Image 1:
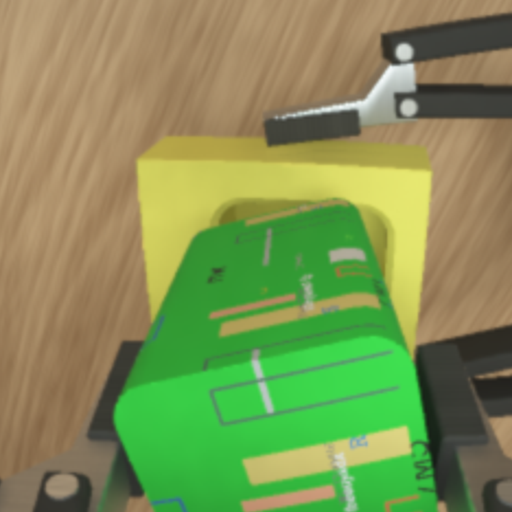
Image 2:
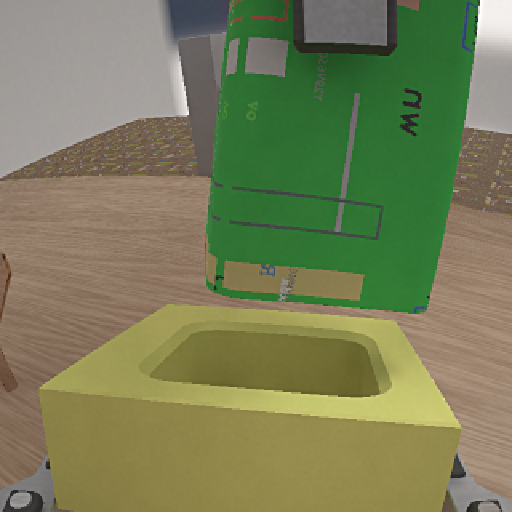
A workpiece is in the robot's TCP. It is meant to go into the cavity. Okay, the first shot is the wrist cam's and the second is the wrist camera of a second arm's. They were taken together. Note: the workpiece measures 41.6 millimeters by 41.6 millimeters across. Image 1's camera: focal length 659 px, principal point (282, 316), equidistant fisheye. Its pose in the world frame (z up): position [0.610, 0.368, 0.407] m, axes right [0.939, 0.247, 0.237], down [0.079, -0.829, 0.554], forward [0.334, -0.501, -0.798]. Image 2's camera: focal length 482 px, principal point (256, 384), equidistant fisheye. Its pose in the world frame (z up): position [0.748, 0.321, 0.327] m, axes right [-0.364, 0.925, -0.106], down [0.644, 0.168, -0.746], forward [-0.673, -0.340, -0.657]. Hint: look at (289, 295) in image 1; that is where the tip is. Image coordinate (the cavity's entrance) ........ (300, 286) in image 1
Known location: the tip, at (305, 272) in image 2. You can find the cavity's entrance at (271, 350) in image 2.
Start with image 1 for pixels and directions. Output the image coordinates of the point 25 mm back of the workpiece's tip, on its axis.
(289, 341)

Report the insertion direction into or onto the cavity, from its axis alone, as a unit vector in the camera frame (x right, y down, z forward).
[0.14, -0.48, 0.87]

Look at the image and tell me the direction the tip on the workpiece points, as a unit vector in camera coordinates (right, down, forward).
[0.01, -0.41, 0.91]

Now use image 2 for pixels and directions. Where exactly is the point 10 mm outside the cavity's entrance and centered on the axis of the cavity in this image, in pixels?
(274, 304)

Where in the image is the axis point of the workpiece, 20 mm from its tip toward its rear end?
(319, 177)

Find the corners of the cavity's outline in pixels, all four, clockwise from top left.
(137, 374), (197, 321), (365, 333), (386, 396)

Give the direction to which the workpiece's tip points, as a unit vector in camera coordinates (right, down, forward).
[-0.11, 0.88, 0.47]

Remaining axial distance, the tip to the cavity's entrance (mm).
17.3 mm

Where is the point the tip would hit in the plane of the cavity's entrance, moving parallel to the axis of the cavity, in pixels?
(300, 351)

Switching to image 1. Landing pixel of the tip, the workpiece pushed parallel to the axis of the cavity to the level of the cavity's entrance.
(298, 265)

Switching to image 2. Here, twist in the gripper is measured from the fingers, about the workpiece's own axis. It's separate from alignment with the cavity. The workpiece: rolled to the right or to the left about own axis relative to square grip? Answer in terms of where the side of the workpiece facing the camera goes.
right

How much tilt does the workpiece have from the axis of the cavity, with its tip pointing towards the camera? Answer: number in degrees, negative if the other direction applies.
-8

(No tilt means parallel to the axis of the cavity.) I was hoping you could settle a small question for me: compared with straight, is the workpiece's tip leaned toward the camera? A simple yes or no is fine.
No

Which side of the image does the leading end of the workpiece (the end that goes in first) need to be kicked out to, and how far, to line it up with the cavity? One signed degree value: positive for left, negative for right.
-4°

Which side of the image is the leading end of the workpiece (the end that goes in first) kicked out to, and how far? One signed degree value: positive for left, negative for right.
4°

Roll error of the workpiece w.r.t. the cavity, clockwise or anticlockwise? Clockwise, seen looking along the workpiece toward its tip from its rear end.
anticlockwise
